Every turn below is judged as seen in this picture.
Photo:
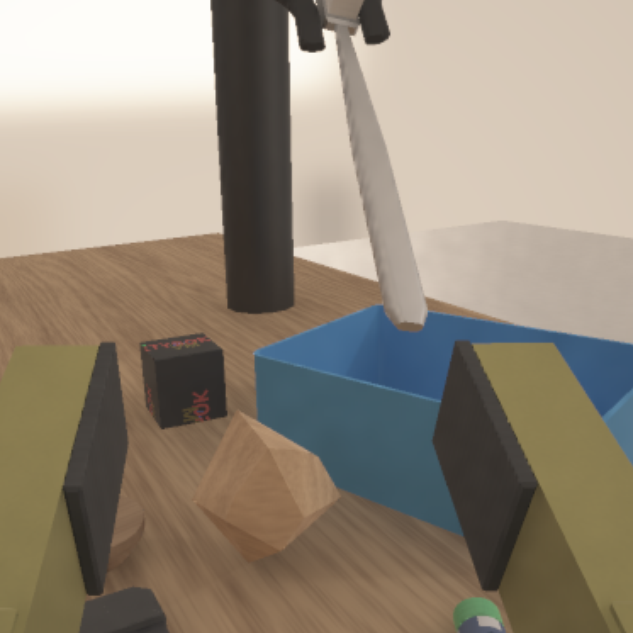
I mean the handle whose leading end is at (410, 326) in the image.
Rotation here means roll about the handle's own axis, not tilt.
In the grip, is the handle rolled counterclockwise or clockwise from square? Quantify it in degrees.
21° clockwise

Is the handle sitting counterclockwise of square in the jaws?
no
